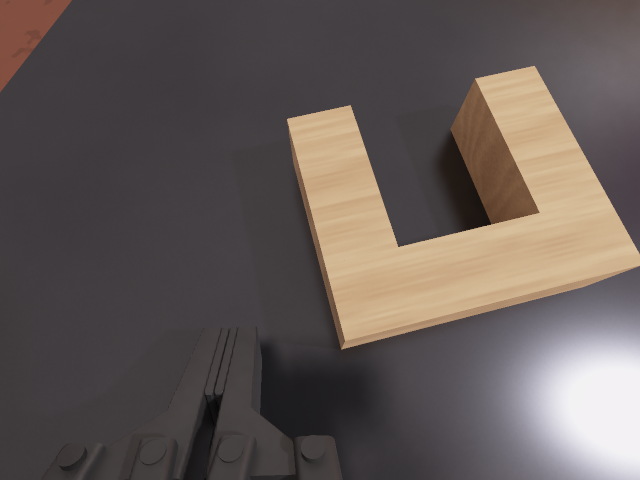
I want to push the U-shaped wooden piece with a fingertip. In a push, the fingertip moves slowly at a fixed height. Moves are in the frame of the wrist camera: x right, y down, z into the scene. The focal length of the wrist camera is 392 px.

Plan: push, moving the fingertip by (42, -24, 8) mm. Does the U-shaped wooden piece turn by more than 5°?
No.

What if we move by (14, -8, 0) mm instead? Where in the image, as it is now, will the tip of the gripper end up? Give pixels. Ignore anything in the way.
(286, 314)

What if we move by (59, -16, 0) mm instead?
(449, 285)
